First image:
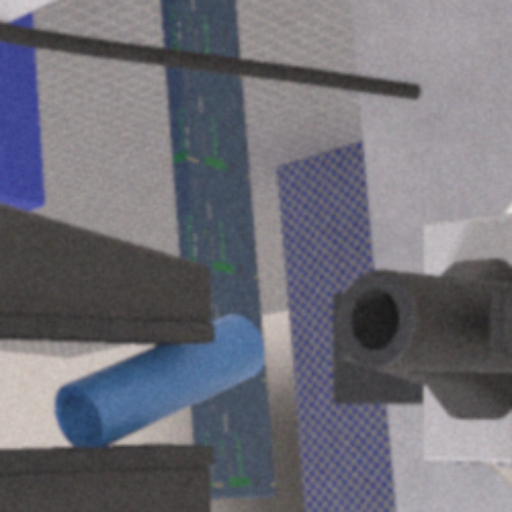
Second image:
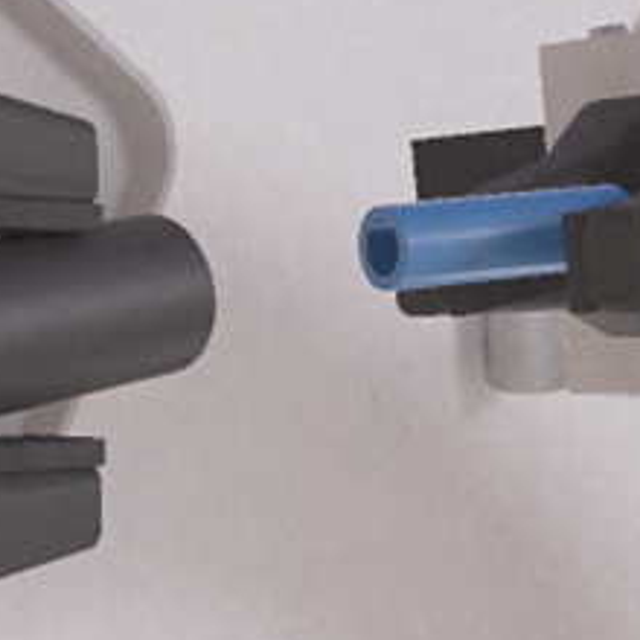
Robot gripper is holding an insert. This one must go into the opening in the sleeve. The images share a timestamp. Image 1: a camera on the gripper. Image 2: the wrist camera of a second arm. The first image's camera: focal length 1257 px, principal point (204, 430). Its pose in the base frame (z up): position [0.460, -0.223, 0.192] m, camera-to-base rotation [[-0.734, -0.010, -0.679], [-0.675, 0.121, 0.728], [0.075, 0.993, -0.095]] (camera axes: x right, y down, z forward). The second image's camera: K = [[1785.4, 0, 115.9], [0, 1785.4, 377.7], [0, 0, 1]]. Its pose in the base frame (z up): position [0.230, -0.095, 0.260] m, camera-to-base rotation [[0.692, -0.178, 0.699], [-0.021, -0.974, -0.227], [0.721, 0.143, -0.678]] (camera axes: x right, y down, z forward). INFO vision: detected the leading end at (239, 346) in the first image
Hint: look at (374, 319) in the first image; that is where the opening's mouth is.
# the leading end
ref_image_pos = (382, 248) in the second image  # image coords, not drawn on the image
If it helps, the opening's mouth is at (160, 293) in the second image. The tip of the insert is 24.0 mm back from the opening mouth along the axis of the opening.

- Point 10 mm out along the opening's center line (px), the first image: (323, 316)
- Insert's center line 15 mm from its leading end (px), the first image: (150, 386)
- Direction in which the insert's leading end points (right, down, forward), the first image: [0.66, -0.33, 0.67]
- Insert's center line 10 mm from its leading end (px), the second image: (474, 239)
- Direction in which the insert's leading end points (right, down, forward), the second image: [-0.90, 0.11, -0.42]
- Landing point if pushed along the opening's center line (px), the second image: (195, 286)
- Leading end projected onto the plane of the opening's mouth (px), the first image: (371, 351)
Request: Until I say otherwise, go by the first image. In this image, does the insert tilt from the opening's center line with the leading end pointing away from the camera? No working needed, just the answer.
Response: Yes
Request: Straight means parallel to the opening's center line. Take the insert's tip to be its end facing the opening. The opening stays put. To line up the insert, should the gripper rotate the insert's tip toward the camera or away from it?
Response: Rotate the tip 4° toward the camera.
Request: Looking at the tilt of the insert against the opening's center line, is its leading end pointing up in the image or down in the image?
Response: Up
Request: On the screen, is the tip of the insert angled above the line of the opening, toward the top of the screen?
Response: Yes
